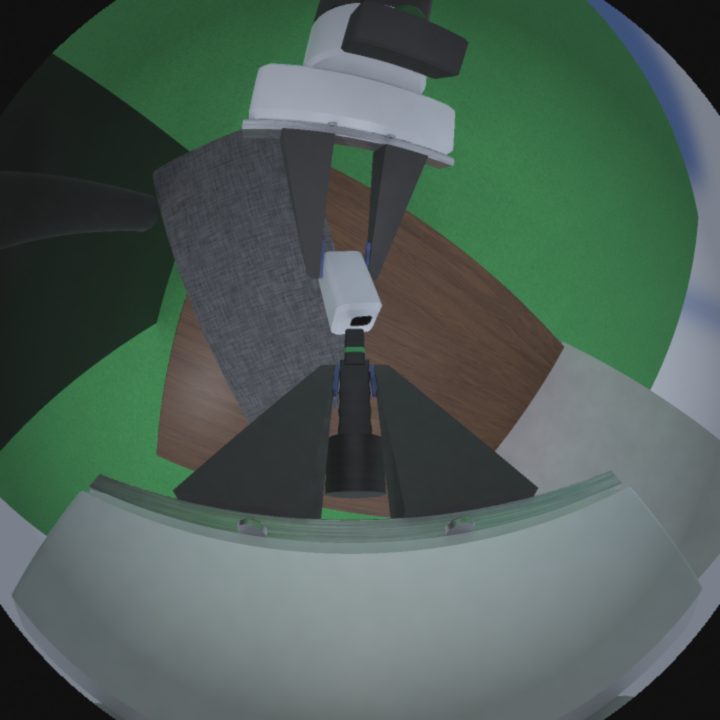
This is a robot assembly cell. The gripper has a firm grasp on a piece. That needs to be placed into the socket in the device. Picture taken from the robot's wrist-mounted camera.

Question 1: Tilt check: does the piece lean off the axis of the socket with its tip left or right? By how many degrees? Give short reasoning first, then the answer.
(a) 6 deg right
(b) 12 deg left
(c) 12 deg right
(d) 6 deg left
Tip at [354, 332]
50 mm back along its center line: [355, 427]
If it were straight, that would be at [383, 429]
The difference has a component of 24.9 px left
At about 2.41 px/mm, that's 24.9 / 2.41 = 10.3 mm
Its tail end leans asin(10.3 / 50) = 12° that way, so its tip points right
Final answer: c
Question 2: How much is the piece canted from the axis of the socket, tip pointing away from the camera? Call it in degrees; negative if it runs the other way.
13
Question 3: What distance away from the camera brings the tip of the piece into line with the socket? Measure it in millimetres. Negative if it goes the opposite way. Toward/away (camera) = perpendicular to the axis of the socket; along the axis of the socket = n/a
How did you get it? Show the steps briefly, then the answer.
Tip at [354, 332], socket at [361, 321]
Gap along the axis ≈ 8.5 mm
Pushed straight in, it lands at [350, 319]
Its miss has a component of 5.1 px toward the camera
Scale that way ≈ 1.03 px/mm
Offset = 5.1 / 1.03 = 5.0 mm
Final answer: 5.0
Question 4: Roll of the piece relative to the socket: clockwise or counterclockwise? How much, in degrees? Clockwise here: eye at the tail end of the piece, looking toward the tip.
counterclockwise, 11 deg
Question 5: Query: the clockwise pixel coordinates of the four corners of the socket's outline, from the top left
[353, 317], [372, 315], [368, 324], [350, 326]
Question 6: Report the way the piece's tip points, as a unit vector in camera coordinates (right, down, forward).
[-0.01, -0.80, 0.60]
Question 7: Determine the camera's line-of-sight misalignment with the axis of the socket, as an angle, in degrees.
58 deg
